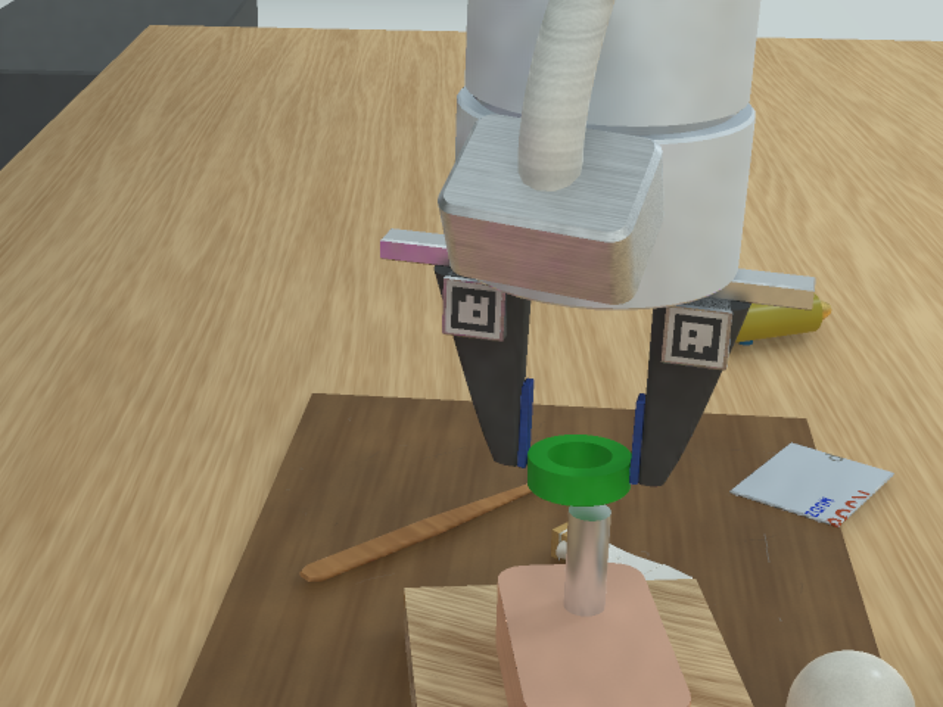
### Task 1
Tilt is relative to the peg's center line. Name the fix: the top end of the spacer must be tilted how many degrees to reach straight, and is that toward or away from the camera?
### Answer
2 degrees toward the camera

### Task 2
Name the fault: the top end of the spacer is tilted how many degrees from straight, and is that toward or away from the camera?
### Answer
2 degrees away from the camera

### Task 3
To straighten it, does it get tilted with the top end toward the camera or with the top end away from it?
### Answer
Top toward

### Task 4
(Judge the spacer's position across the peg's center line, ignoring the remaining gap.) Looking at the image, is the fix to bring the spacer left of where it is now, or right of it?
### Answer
The fix is to bring it right.

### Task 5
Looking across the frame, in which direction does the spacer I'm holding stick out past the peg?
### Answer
To the left.
